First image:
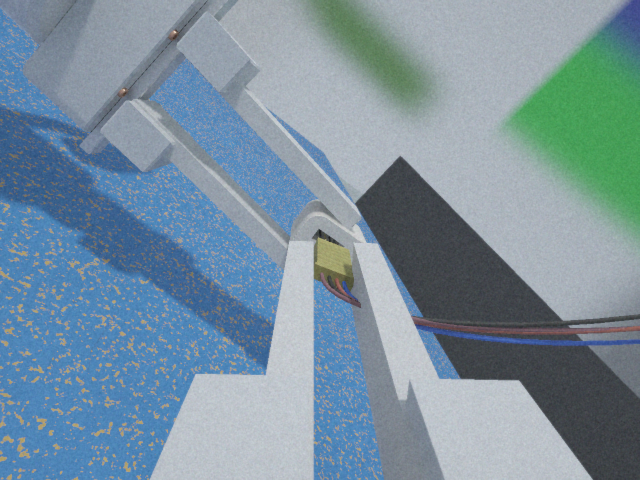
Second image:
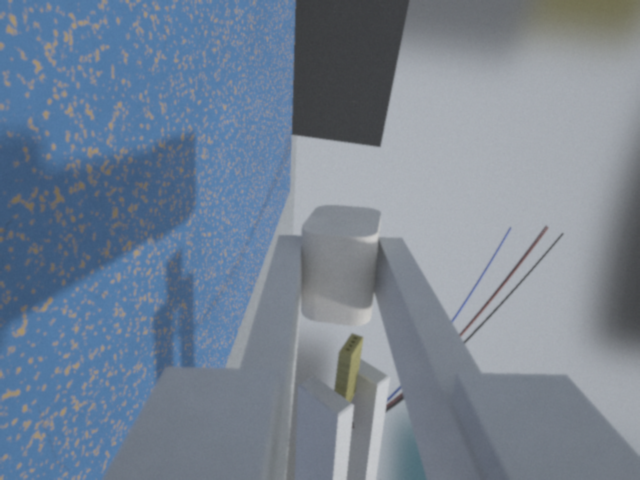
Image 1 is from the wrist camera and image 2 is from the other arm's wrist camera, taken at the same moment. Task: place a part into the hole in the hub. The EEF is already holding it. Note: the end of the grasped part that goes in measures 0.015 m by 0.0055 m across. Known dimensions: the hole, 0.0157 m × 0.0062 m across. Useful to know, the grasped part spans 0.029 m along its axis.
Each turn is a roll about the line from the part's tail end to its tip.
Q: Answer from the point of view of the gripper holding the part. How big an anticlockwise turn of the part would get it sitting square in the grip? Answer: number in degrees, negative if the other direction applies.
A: +21

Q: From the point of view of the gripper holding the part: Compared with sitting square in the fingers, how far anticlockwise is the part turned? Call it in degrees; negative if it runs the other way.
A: -21

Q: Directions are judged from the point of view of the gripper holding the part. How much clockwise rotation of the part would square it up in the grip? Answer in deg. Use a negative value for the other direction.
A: -21

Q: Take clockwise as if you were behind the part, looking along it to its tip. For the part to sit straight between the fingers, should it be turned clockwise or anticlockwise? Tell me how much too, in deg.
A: Anticlockwise, 21°
